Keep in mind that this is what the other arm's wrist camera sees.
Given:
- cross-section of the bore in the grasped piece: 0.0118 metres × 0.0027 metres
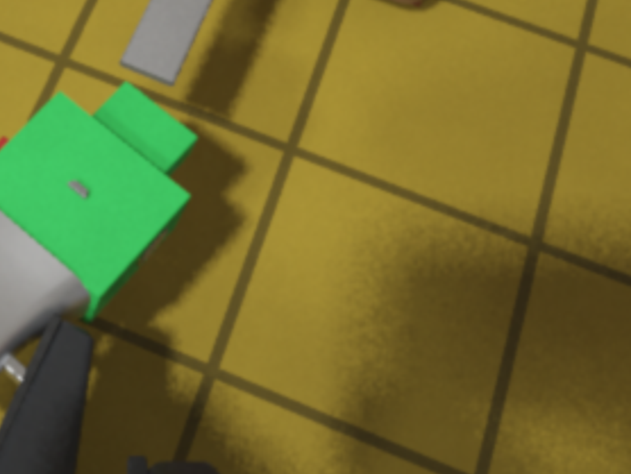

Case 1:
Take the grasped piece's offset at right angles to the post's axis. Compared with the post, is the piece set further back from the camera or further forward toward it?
Further back
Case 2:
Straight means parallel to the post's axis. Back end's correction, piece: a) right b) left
a
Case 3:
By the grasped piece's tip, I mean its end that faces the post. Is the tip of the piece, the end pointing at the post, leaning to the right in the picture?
Yes
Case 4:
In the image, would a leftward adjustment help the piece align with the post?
Yes
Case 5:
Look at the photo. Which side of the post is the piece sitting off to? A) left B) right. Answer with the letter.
B
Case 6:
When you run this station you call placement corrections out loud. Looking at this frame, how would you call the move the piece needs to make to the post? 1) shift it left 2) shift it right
1
